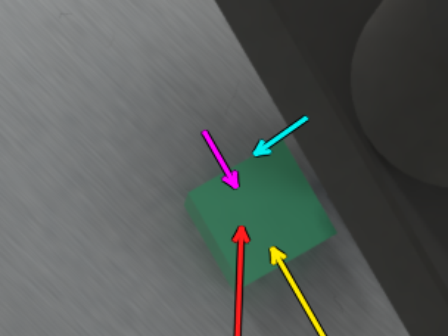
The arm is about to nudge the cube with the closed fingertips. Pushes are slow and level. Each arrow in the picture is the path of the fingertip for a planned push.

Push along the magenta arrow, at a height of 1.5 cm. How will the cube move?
It slides along with almost no turn.
